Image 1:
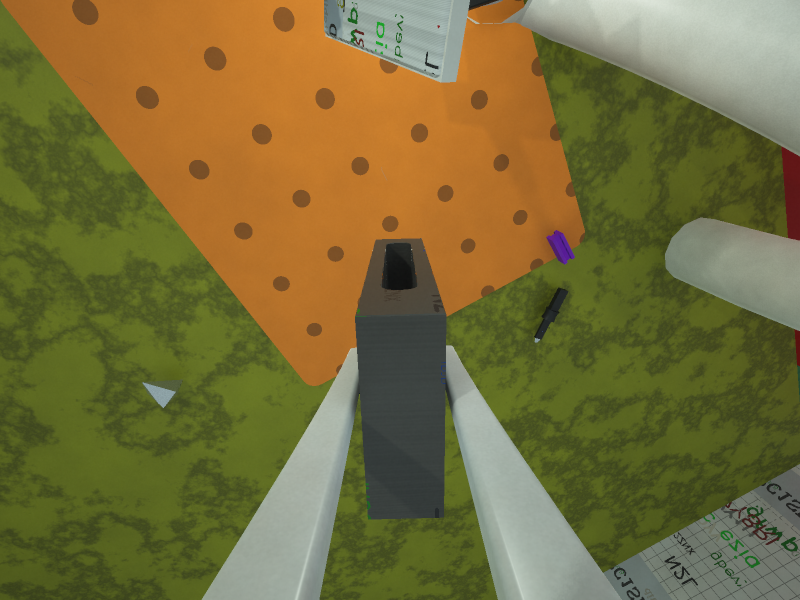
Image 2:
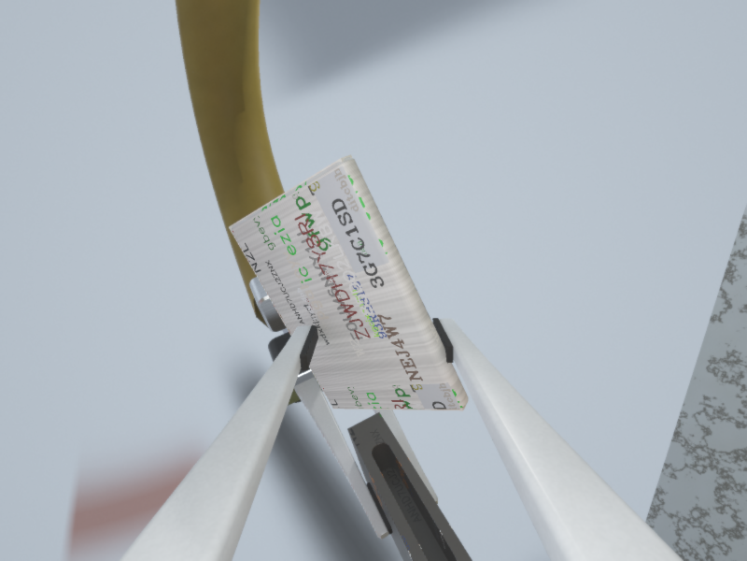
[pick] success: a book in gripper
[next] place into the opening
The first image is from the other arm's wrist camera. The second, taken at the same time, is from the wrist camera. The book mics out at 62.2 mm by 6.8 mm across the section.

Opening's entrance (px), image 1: [398, 260]
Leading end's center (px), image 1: [380, 55]
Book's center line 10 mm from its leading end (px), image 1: [383, 13]
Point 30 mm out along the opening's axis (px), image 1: [396, 167]
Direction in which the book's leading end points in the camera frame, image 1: [-0.10, 0.77, 0.63]
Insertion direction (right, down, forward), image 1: [0.02, 0.95, 0.32]
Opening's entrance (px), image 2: [408, 499]
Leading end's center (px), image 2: [393, 405]
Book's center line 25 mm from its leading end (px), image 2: [362, 348]
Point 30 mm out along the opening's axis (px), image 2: [397, 459]
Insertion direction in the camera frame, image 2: [0.20, 0.84, 0.51]
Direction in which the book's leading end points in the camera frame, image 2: [0.44, 0.87, 0.22]
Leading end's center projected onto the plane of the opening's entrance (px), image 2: [416, 496]
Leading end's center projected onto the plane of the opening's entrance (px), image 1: [387, 260]

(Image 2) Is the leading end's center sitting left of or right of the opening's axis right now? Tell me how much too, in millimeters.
4 mm right

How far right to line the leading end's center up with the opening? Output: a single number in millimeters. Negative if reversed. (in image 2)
-4

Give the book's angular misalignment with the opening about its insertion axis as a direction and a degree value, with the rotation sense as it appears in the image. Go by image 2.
anticlockwise 35.1 deg

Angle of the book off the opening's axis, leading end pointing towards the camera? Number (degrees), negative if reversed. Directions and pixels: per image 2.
18.4

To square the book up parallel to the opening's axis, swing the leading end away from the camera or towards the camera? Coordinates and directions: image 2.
Away

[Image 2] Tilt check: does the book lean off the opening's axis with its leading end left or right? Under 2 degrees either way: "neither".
Right

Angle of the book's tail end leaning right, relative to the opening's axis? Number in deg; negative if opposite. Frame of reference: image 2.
-12.1

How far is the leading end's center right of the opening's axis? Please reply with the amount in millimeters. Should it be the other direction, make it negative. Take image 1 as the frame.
-4

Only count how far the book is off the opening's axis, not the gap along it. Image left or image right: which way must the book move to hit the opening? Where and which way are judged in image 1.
Image right
